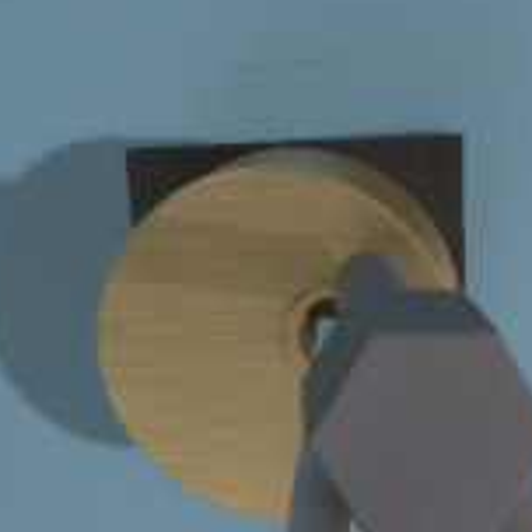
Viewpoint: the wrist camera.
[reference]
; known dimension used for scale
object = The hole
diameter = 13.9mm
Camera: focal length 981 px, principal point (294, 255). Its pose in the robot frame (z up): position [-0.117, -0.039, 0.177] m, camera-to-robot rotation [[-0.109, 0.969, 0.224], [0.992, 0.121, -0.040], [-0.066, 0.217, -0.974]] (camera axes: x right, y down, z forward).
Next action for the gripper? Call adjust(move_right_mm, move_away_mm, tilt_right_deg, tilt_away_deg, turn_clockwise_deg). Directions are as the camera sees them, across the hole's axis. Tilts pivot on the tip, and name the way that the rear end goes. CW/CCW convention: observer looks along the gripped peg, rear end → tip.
adjust(-1.7, 12.3, -8, 6, 0)
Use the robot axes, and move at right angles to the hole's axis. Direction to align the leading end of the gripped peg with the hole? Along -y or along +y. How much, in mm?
4.3 mm -y
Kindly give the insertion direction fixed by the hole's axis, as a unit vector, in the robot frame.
[-0.02, 0.09, -1.00]
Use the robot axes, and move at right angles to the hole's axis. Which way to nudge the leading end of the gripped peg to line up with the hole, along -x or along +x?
+x
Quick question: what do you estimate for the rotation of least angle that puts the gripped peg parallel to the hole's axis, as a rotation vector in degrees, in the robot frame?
[9, 4, 0]
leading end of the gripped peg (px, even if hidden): (368, 284)
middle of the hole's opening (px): (337, 336)
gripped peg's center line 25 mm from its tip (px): (383, 322)
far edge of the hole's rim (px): (324, 372)
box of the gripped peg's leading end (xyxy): [338, 255, 397, 312]
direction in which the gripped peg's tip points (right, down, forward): [-0.01, -0.17, 0.99]
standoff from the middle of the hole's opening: 7.2 mm
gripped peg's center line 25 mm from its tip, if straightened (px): (351, 331)
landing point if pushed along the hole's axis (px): (371, 273)
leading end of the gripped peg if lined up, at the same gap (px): (332, 349)
